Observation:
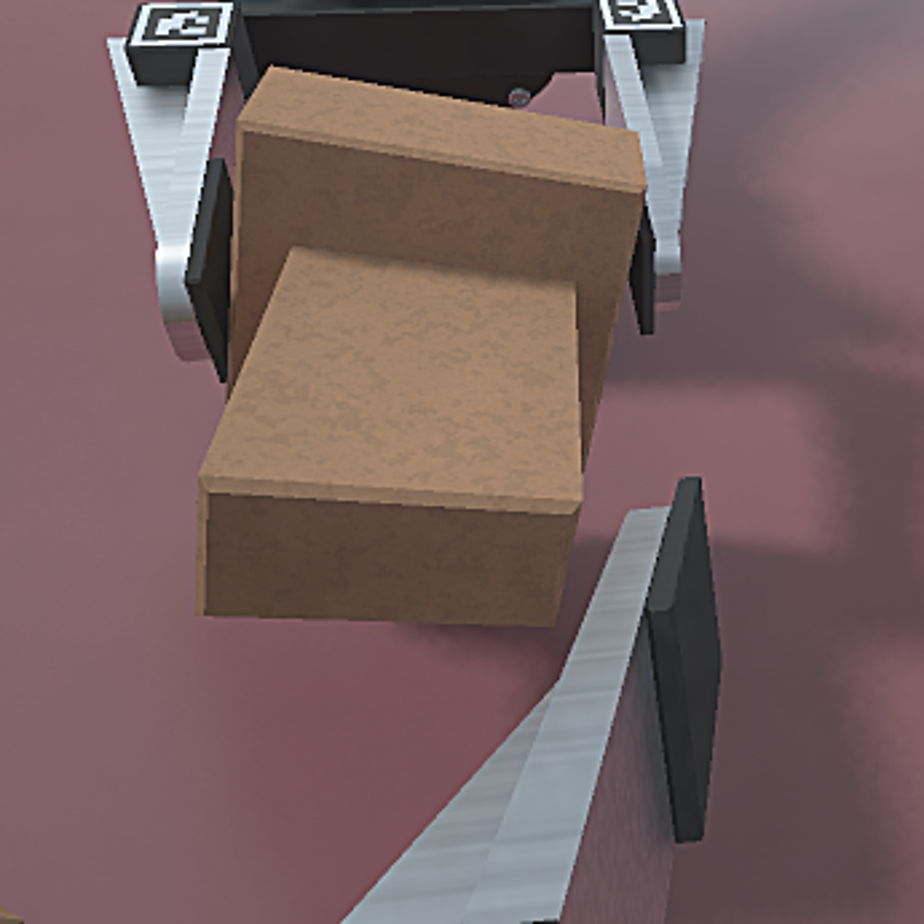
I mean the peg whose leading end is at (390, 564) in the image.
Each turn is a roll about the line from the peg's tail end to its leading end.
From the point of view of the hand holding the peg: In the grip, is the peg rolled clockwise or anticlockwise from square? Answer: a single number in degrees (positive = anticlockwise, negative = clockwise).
13
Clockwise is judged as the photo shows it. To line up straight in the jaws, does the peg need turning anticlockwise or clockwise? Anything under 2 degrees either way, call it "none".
anticlockwise
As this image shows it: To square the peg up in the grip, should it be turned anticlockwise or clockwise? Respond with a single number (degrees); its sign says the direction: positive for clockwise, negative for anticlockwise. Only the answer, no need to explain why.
-13
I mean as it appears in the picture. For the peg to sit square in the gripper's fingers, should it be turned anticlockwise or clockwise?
anticlockwise
